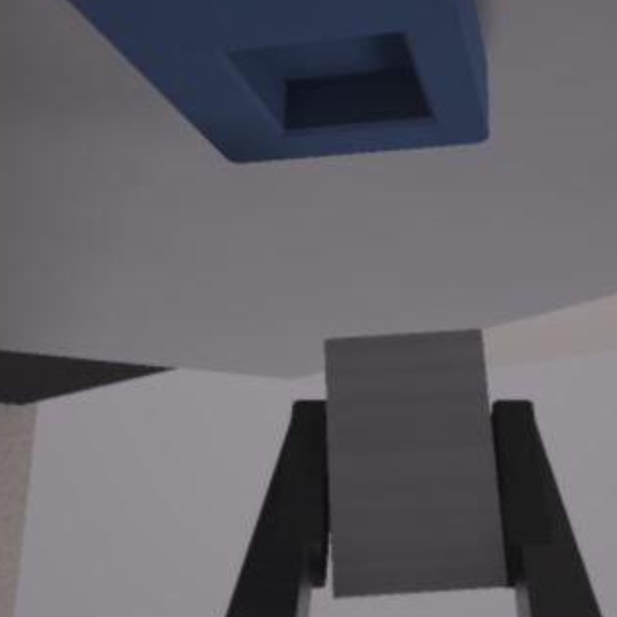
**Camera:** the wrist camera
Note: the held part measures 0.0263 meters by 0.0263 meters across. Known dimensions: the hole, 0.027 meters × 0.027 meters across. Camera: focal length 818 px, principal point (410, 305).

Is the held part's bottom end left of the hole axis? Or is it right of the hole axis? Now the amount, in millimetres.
Right, 12.3 mm

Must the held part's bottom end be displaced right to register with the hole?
No

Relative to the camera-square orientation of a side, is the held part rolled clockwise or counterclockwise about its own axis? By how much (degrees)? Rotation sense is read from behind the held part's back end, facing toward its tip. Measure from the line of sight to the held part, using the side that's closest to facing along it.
0°

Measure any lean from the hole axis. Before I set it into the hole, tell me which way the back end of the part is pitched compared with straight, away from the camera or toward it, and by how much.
Toward the camera by 5°

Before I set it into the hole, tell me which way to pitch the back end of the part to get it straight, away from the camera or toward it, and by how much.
Away from the camera by 5°

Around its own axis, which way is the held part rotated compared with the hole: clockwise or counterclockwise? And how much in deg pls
Clockwise, 11°

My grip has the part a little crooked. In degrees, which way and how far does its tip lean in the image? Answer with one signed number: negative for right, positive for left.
4°

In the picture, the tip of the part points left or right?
left

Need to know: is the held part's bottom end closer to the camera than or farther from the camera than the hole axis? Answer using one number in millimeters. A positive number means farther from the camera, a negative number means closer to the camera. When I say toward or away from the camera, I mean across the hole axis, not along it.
+26.4

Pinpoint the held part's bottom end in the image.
(403, 354)

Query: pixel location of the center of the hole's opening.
(335, 91)

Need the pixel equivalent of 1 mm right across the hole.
6.2

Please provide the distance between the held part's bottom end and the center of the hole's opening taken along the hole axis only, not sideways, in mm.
38.0 mm

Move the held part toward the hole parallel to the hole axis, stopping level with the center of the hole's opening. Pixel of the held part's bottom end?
(404, 160)

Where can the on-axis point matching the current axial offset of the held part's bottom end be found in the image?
(329, 321)
